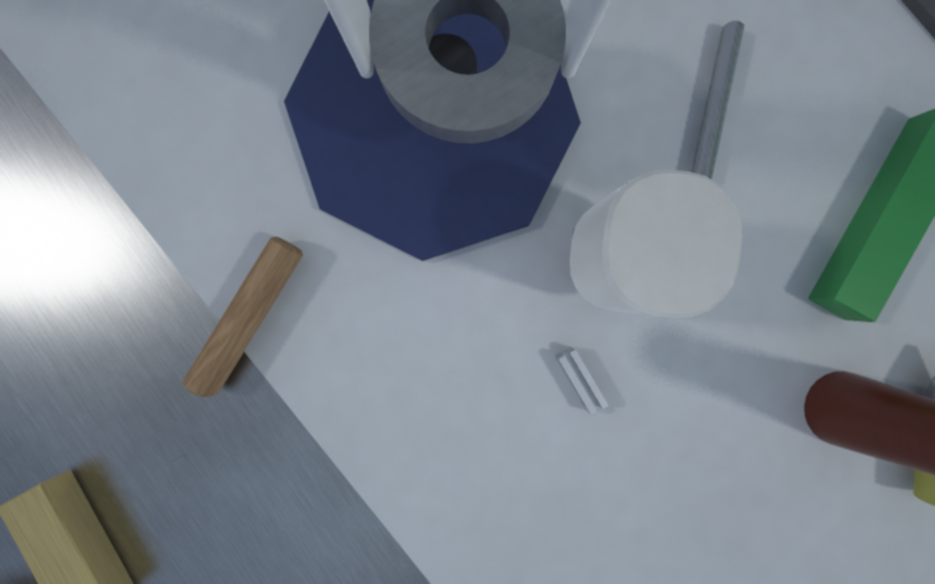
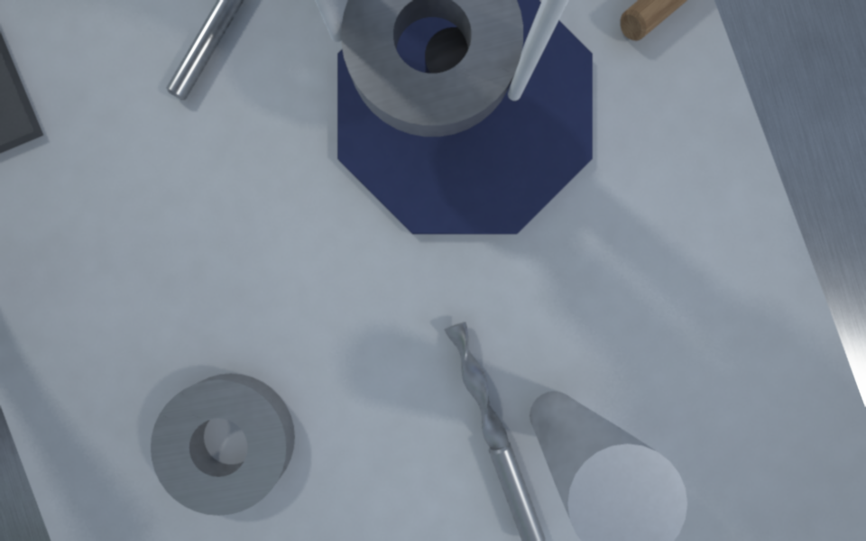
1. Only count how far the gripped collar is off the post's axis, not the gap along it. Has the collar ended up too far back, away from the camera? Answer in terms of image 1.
Yes

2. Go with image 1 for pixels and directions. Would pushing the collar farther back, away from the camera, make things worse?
Yes

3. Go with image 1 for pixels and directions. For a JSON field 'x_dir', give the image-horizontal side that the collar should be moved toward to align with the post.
left

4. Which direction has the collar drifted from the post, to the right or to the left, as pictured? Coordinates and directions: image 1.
It has drifted to the right.

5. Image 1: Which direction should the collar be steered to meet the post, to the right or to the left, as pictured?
It should be steered to the left.
